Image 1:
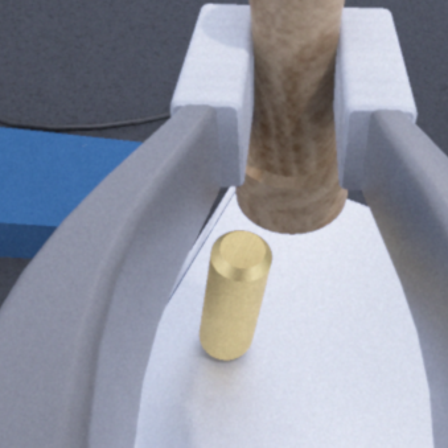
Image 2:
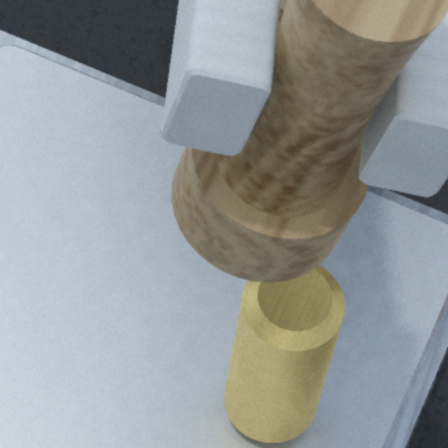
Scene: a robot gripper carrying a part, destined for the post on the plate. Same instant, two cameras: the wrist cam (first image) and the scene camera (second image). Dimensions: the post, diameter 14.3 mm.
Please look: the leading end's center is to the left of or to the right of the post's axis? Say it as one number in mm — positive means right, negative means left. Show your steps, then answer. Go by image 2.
Leading end at [257, 203], post at [295, 297]
Gap along the axis ≈ 21.7 mm
Pushed straight on, it lands at [243, 280]
Its miss has a component of 54.3 px left
Scale that way ≈ 7.31 px/mm
Offset = 54.3 / 7.31 = 7.4 mm
Answer: -7.4

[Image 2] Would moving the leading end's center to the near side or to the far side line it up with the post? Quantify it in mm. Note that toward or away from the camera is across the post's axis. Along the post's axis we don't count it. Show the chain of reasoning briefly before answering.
Image 2: leading end at [257, 203], post at [295, 297]
Image 1: leading end at [291, 191], post at [242, 249]
Let g be the gap along the axis, d the offset away from image 2's camera, and s the offset to the right in image 2
s ≈ -7.4 mm
In image 2 it looks 10.5 mm out along the axis: 0.46 g + 0.89 d + 0.03 s = 10.5
In image 1 it looks 12.7 mm out along the axis: 0.62 g - 0.78 d + 0.02 s = 12.7
Solving: g = 21.7 mm, d = 0.8 mm
Answer: Near side, 0.8 mm

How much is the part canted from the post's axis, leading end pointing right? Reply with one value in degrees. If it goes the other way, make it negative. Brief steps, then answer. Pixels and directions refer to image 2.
Leading end at [257, 203]
30 mm back along its center line: [320, 81]
If it were straight, that would be at [280, 75]
The difference has a component of 40.5 px right
At about 8.74 px/mm, that's 40.5 / 8.74 = 4.6 mm
Its tail end leans asin(4.6 / 30) = 9° that way, so its leading end points left
Answer: -9

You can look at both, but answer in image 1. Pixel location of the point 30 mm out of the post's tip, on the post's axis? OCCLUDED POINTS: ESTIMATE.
[262, 151]

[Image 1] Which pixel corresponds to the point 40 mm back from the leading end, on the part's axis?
[296, 17]

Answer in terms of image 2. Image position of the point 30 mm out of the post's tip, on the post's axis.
[320, 188]

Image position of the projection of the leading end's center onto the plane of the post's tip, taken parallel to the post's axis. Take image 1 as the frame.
[274, 258]
